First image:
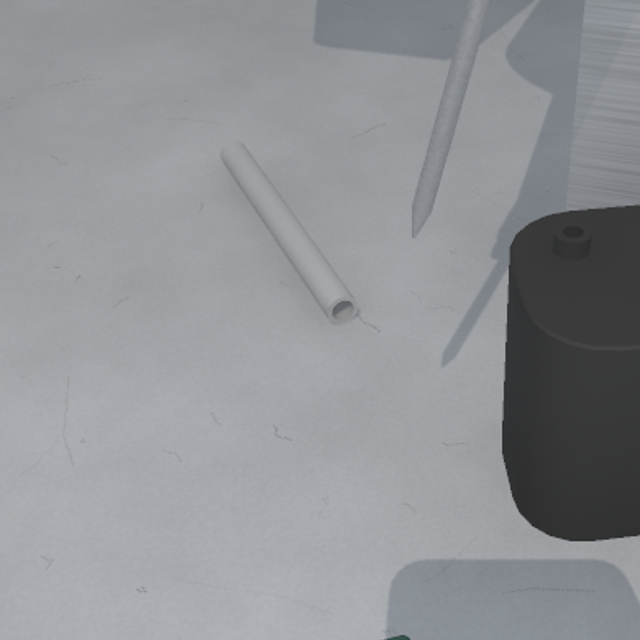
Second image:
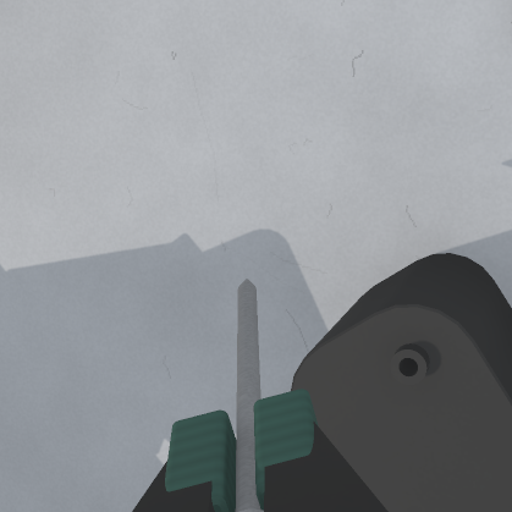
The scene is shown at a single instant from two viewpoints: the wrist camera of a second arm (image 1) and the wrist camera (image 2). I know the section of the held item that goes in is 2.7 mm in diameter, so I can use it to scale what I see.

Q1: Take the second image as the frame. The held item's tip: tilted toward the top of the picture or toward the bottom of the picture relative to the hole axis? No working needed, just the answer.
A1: Up
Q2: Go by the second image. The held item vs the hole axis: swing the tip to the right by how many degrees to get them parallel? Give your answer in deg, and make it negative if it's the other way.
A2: 20.0
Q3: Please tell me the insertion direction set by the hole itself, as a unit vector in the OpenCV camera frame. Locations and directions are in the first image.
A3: [0.01, 0.66, 0.75]
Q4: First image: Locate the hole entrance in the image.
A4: [573, 231]
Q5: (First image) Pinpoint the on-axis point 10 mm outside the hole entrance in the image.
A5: [579, 172]
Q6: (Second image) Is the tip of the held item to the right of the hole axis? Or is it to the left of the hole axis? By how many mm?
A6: Left, 23 mm
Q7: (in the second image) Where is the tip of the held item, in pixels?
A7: [247, 279]
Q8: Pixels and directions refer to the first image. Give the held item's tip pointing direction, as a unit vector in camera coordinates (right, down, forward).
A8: [-0.29, 0.79, 0.54]
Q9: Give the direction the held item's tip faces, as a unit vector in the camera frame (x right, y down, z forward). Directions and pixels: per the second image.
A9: [-0.12, -0.33, 0.94]
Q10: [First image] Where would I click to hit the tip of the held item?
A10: [413, 237]
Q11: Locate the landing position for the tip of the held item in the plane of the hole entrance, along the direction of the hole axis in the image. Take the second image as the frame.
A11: [266, 267]
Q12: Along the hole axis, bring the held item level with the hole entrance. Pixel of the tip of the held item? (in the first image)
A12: [416, 293]
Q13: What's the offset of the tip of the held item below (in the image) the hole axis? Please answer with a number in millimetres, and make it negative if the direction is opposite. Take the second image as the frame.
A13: -15
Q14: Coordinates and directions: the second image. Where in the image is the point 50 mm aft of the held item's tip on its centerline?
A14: [249, 472]
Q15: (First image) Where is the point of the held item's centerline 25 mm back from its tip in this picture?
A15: [467, 44]
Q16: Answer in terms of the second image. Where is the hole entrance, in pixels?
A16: [408, 367]
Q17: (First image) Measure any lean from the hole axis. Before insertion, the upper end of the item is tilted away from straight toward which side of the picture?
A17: Right
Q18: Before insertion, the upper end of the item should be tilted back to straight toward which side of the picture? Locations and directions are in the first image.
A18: Left
